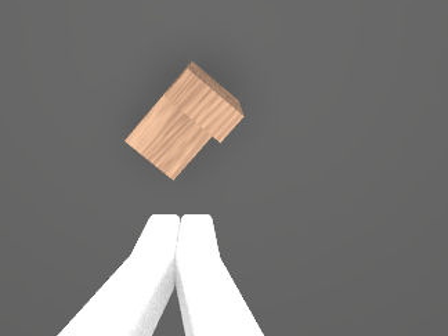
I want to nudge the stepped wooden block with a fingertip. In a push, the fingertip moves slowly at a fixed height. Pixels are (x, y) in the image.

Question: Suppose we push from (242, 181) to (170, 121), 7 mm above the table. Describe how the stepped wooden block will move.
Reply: It slides, and turns clockwise by about 45° (seen from above).
